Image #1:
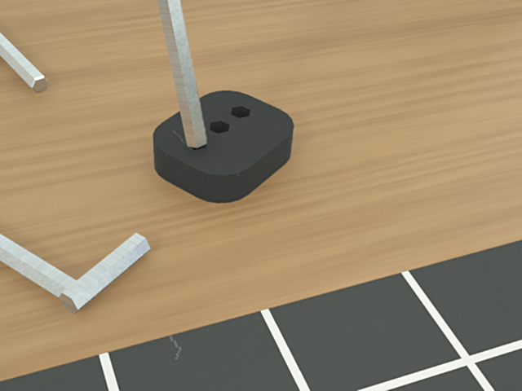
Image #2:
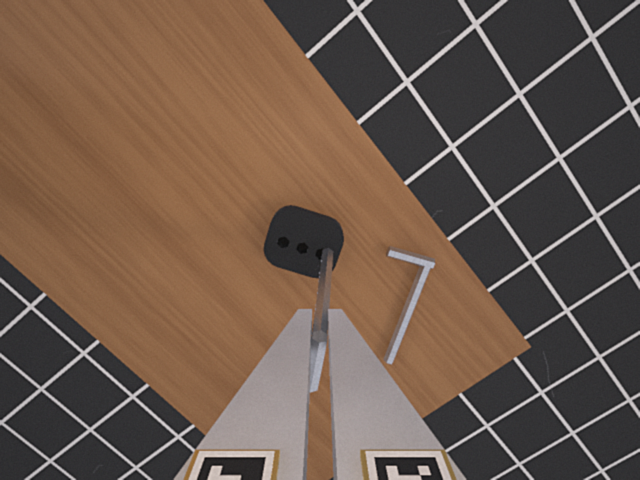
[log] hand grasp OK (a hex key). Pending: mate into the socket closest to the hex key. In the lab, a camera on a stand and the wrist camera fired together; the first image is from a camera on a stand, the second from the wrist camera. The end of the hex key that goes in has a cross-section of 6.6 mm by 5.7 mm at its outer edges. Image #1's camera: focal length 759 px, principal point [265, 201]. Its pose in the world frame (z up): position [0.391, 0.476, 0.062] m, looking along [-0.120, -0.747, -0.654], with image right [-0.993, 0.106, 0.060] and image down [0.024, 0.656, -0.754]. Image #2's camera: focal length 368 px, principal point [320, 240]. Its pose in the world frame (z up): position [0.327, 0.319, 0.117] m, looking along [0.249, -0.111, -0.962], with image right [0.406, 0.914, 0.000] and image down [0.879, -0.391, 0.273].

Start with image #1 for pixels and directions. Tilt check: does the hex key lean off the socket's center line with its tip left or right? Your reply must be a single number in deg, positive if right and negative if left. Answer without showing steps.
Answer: 10
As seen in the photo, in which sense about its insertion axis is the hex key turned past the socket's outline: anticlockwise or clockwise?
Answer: anticlockwise
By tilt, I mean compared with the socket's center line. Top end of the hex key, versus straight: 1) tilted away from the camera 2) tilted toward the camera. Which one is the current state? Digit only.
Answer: 1
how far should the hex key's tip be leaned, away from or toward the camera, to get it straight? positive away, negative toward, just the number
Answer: +8°
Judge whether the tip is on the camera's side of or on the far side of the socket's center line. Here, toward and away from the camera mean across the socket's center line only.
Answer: camera's side
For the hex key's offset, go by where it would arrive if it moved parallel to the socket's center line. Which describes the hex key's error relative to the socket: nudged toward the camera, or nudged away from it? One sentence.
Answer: It's nudged toward the camera.
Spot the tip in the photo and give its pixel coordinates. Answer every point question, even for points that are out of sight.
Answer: [197, 143]
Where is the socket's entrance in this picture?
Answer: [196, 142]
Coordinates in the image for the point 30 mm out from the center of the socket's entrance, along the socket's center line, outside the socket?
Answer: [196, 54]
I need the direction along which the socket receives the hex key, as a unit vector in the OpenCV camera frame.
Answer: [-0.06, 0.75, 0.65]
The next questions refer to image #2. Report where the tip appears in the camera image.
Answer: [327, 252]
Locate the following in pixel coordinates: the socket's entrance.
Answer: [321, 254]
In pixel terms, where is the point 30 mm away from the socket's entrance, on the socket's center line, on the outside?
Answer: [321, 274]
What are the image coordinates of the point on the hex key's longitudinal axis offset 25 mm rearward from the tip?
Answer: [325, 279]
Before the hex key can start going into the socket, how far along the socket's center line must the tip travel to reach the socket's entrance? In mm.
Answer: 2.6 mm
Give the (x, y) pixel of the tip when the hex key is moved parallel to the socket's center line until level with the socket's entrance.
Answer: [327, 251]
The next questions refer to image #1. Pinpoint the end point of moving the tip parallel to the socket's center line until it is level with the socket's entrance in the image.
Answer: [197, 150]
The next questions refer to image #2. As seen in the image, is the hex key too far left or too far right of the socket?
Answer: Too far right
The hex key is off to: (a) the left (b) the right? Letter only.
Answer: b
